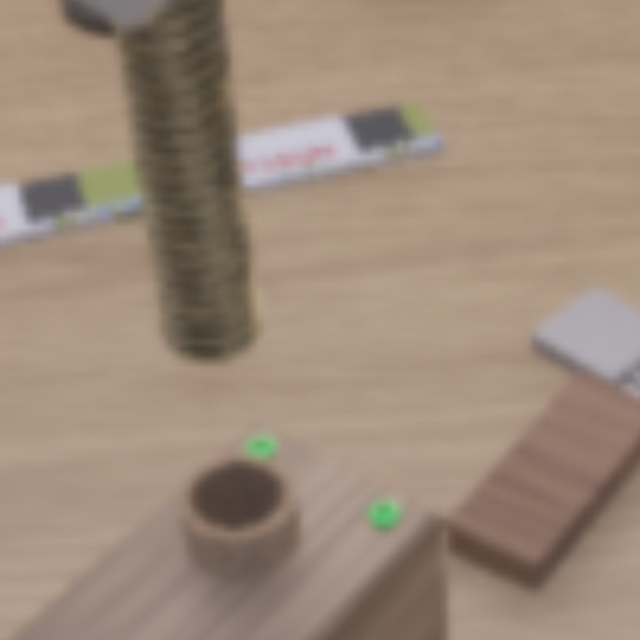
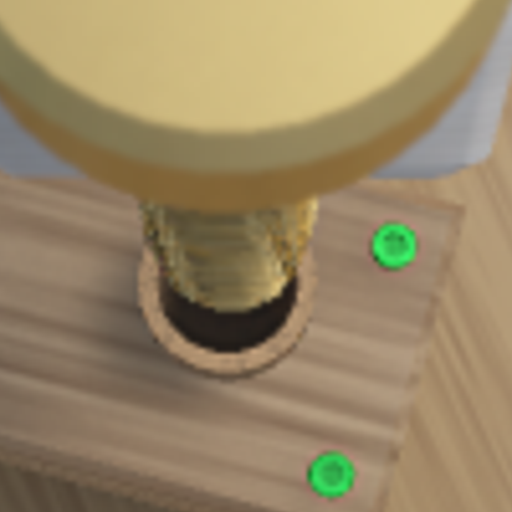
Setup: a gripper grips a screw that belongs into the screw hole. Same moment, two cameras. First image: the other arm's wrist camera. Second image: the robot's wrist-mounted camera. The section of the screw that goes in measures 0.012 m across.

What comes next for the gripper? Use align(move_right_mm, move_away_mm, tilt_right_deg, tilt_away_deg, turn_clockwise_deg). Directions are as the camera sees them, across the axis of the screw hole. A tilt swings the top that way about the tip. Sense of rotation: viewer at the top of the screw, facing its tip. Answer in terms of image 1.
align(0.0, 0.0, 0, 0, 0)
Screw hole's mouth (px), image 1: [236, 495]
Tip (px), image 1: [213, 334]
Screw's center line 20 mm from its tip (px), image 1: [193, 196]
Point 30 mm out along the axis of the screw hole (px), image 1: [210, 315]
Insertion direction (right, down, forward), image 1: [0.00, 0.81, 0.59]
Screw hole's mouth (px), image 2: [227, 282]
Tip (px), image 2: [228, 230]
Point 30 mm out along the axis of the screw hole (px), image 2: [227, 223]
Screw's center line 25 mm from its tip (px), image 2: [228, 158]
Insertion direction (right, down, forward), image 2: [0.01, 0.03, 1.00]
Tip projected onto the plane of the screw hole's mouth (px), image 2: [228, 282]
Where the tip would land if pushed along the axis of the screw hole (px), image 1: [237, 494]
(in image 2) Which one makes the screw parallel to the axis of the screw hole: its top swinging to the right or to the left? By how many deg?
0°
